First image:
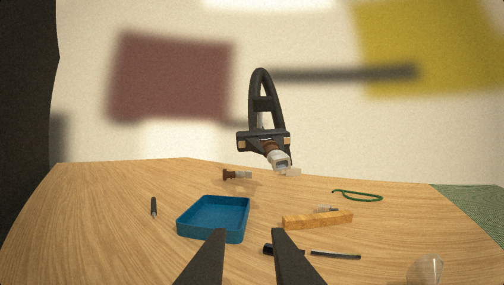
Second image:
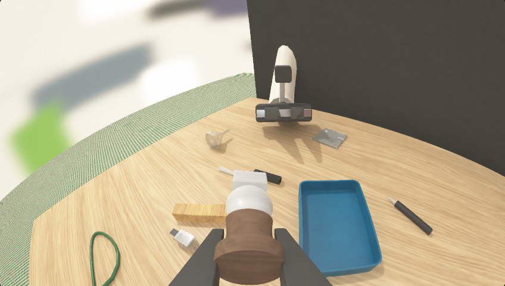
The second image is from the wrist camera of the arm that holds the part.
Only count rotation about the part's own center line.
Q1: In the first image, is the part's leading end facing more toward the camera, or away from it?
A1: toward
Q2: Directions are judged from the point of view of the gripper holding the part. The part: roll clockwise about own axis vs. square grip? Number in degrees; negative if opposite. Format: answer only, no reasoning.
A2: 5
